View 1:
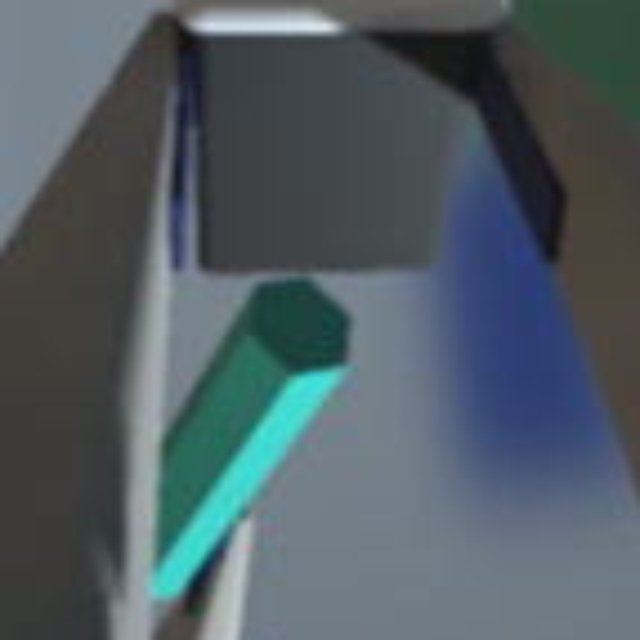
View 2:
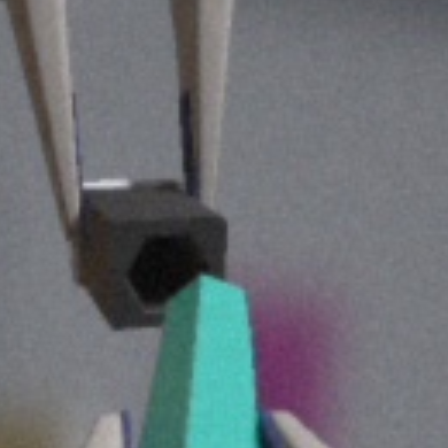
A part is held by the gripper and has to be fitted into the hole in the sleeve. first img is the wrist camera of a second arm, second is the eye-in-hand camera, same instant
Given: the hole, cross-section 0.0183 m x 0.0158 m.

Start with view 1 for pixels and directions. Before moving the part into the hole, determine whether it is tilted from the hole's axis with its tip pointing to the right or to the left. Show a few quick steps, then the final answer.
Tip at (301, 323)
50 mm back along its center line: (181, 501)
If it were straight, that would be at (287, 502)
The difference has a component of 104.3 px to the left
At about 6.34 px/mm, that's 104.3 / 6.34 = 16.5 mm
Its rear end leans asin(16.5 / 50) = 19° that way, so its tip points to the right
So: right
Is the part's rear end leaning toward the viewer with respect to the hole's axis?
yes
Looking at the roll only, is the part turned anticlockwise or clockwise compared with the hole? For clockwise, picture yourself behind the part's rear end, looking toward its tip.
clockwise
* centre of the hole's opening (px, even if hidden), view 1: (312, 186)
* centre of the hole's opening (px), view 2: (168, 273)
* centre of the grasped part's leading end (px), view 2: (208, 315)
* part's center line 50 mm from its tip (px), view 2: (202, 438)
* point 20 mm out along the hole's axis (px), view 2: (196, 302)
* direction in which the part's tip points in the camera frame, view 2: [0.06, -0.38, 0.92]
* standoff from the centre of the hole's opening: 27.6 mm
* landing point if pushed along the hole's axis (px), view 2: (167, 274)
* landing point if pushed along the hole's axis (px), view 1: (311, 186)
